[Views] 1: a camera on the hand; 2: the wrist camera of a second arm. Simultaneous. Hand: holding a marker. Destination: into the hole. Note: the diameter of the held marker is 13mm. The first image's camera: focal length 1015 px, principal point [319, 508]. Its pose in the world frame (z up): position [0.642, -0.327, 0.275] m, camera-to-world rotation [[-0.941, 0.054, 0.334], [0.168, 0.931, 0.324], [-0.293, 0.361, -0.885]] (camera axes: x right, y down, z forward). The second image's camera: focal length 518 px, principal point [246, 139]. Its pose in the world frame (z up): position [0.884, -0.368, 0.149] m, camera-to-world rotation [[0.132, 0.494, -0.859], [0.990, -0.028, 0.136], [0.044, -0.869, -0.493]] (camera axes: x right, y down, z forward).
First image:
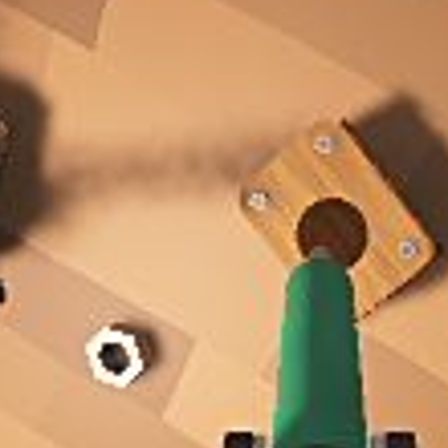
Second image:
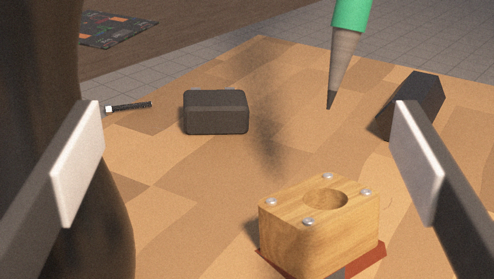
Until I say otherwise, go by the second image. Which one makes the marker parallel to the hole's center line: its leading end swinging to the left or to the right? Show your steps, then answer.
Leading end at [327, 109]
30 mm back along its center line: [346, 31]
If it were straight, that would be at [328, 31]
The difference has a component of 19.2 px to the right
At about 2.77 px/mm, that's 19.2 / 2.77 = 6.9 mm
Its tail end leans asin(6.9 / 30) = 13° that way, so its leading end points to the left
Final answer: right
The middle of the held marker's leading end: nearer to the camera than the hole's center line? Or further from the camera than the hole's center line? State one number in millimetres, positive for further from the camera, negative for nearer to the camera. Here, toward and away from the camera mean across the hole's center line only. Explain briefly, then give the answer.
Leading end at [327, 109], hole at [325, 198]
Gap along the axis ≈ 37.0 mm
Pushed straight in, it lands at [327, 194]
Its miss has a component of 4.0 px further from the camera
Scale that way ≈ 1.18 px/mm
Offset = 4.0 / 1.18 = 3.4 mm
Final answer: 3.4
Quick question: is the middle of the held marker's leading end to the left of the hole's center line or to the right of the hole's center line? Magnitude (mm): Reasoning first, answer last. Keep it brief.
Leading end at [327, 109], hole at [325, 198]
Gap along the axis ≈ 37.0 mm
Pushed straight in, it lands at [327, 194]
Its miss has a component of 2.6 px to the right
Scale that way ≈ 2.48 px/mm
Offset = 2.6 / 2.48 = 1.0 mm
Final answer: 1.0 mm right
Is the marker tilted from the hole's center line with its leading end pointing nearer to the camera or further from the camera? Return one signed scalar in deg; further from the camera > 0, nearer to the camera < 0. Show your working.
If it were straight, the marker would be seen about 71° from end-on
It's seen about 83° from end-on
Its tail end leans 83 - 71 = 12° further from the camera, so its leading end points nearer to the camera
Final answer: -12
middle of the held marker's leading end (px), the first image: [319, 245]
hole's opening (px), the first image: [332, 235]
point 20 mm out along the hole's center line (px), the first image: [318, 236]
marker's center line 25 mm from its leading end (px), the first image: [319, 281]
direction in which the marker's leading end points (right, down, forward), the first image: [0.00, -0.51, 0.86]
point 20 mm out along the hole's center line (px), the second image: [325, 153]
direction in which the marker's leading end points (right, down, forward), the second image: [-0.20, 0.96, 0.22]
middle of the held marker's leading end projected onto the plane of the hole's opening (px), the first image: [344, 241]
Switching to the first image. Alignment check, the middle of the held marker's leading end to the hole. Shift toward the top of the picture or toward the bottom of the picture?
up
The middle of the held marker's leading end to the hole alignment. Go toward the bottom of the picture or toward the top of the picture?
up
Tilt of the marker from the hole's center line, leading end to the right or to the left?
left
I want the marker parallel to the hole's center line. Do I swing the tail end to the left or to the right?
left
